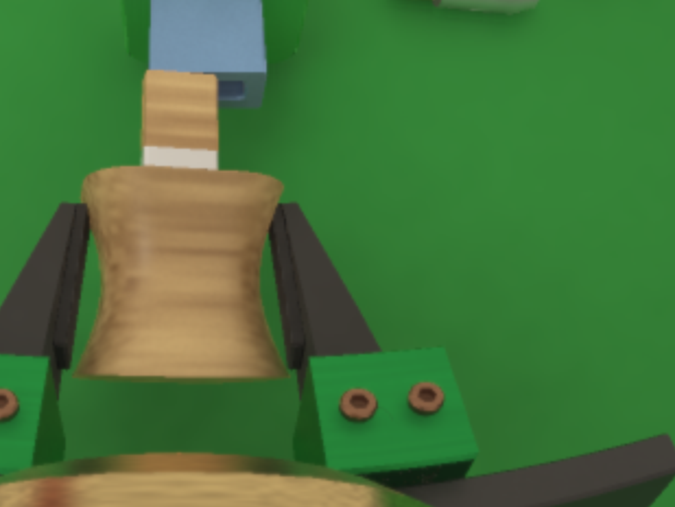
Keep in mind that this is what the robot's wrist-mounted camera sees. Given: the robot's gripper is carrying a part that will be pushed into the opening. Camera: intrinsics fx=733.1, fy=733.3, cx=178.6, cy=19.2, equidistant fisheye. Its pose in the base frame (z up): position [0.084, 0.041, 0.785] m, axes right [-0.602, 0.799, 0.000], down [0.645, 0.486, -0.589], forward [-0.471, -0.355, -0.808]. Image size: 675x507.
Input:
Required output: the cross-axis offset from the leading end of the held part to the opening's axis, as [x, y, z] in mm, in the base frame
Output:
[-3.0, 4.1, -6.6]

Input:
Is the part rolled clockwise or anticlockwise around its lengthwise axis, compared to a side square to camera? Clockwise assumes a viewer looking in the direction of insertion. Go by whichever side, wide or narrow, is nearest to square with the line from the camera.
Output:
Clockwise

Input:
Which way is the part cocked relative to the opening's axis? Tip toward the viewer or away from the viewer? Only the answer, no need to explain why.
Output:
Toward

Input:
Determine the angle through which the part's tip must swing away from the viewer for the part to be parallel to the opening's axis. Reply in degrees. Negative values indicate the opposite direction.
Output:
6

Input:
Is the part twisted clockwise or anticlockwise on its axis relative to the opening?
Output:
Clockwise

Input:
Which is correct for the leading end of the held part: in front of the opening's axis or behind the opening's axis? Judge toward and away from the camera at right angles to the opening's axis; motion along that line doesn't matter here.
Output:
In front

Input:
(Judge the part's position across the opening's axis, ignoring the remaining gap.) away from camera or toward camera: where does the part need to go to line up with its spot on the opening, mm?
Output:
away from camera, 6.7 mm

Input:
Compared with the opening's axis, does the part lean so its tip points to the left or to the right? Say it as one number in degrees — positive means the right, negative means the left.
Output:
0

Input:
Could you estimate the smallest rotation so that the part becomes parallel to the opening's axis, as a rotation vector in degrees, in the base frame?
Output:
[4, -5, 0]
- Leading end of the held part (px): (180, 77)
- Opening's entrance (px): (207, 90)
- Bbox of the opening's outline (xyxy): [168, 82, 246, 99]
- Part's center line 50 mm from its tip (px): (177, 362)
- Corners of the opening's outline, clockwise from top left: (168, 82), (246, 82), (243, 99), (169, 99)
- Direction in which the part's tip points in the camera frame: [0.01, -0.87, 0.50]
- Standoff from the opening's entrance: 1.1 mm
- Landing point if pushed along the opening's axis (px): (180, 72)
